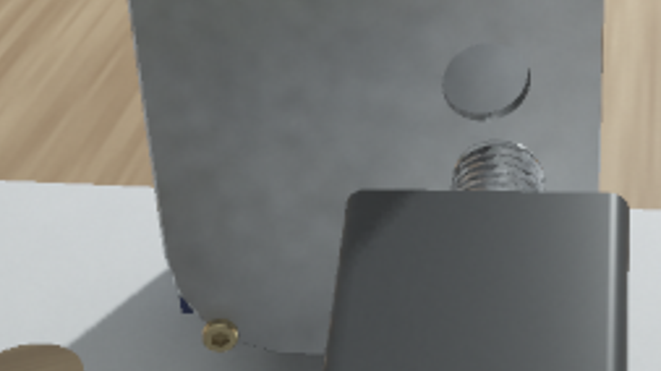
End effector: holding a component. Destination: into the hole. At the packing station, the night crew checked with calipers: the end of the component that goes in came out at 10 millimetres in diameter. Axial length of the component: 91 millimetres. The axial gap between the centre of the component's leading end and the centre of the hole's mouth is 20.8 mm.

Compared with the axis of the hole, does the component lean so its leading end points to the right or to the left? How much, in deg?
11° right
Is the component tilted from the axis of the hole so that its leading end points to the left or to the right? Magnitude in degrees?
11° right
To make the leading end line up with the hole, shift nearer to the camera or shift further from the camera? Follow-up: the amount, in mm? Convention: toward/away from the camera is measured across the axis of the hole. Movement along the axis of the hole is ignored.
0.5 mm further
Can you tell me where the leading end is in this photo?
(498, 175)
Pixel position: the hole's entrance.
(486, 82)
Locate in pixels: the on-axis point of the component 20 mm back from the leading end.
(489, 294)
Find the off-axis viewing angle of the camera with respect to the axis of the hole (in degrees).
30
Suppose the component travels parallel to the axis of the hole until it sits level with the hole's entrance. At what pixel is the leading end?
(471, 83)
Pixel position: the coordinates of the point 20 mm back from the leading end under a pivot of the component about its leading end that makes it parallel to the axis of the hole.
(530, 286)
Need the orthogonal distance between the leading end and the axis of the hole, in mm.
1.8
